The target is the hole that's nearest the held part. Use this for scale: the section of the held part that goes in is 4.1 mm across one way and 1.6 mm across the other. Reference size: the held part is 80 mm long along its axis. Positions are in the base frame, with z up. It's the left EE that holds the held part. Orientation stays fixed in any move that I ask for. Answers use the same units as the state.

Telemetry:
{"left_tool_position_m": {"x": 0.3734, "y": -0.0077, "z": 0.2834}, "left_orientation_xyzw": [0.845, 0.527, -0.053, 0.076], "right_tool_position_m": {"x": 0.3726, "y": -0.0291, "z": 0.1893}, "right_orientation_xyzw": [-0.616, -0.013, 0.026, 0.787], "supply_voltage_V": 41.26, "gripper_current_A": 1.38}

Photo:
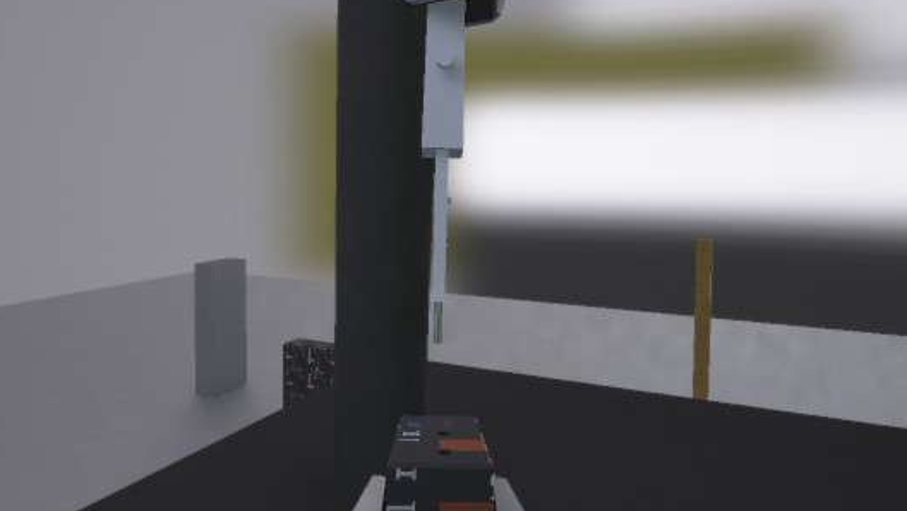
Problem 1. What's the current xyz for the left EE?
{"x": 0.3734, "y": -0.0077, "z": 0.2834}
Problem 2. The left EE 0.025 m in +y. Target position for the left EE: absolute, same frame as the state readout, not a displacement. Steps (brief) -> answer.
Now at {"x": 0.3734, "y": -0.0077, "z": 0.2834}
Move by {"x": 0.0000, "y": 0.0250, "z": 0.0000}
x: 0.3734 + 0.0000 = 0.3734
y: -0.0077 + 0.0250 = 0.0173
z: 0.2834 + 0.0000 = 0.2834
Answer: {"x": 0.3734, "y": 0.0173, "z": 0.2834}
